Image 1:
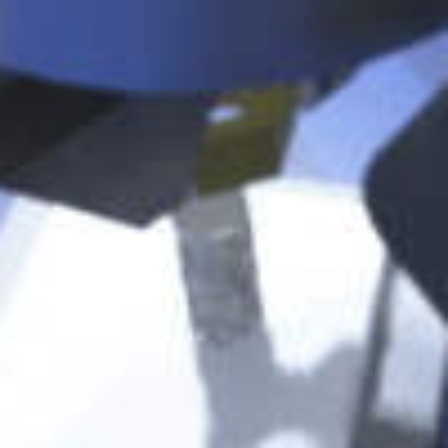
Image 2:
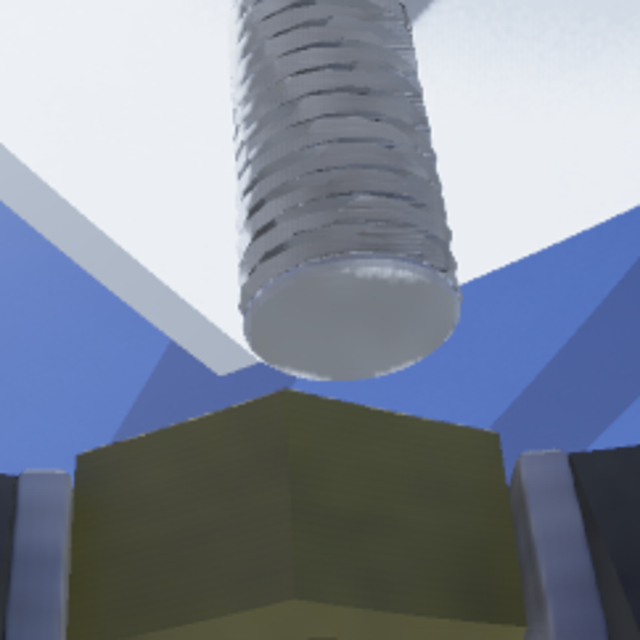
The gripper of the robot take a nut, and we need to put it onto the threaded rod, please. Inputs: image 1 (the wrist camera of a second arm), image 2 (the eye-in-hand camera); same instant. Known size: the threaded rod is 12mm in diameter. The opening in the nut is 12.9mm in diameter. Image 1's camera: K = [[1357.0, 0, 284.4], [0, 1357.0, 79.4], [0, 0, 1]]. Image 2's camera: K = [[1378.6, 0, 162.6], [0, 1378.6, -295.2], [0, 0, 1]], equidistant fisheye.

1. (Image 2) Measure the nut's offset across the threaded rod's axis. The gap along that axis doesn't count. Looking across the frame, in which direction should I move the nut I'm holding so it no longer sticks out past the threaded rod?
To the right.
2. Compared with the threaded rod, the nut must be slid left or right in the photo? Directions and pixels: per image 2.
Right
